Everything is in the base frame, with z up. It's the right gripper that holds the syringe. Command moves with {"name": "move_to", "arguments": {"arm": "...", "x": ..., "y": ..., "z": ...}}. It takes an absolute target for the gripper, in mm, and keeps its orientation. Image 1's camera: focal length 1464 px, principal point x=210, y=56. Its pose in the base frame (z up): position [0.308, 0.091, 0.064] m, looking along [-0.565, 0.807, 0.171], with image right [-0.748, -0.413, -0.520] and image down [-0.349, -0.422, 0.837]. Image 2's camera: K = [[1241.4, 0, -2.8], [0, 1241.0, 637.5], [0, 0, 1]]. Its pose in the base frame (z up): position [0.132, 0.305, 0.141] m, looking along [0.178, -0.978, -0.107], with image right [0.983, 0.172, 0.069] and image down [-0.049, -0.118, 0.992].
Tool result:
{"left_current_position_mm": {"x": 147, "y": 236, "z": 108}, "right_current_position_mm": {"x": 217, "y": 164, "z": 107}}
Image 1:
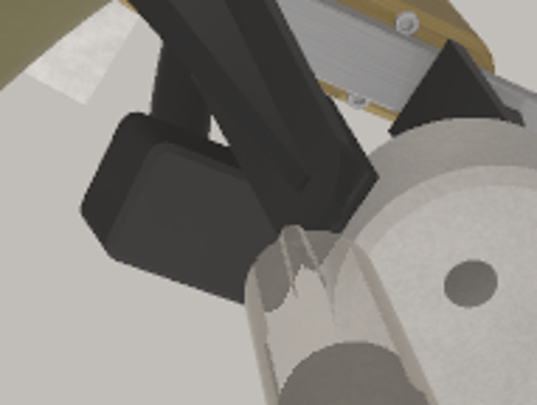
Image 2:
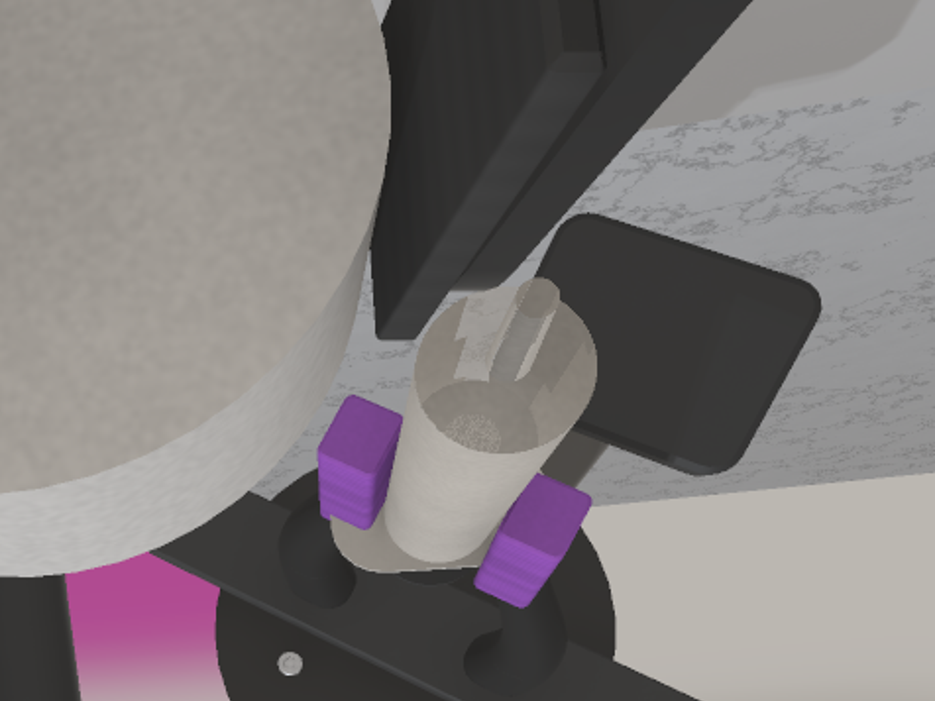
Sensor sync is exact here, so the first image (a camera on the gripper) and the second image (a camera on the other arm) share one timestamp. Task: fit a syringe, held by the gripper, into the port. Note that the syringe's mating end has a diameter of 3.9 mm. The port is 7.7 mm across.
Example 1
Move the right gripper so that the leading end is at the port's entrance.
{"name": "move_to", "arguments": {"arm": "right", "x": 182, "y": 167, "z": 105}}
